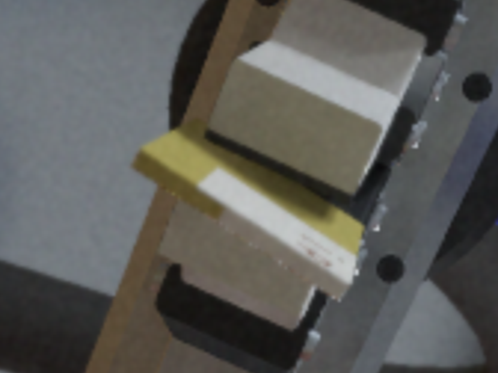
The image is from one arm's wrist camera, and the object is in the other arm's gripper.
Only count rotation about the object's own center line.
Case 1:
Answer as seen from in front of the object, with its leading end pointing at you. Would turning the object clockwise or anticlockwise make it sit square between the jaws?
Anticlockwise

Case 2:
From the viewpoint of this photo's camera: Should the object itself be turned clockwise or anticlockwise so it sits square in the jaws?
Anticlockwise
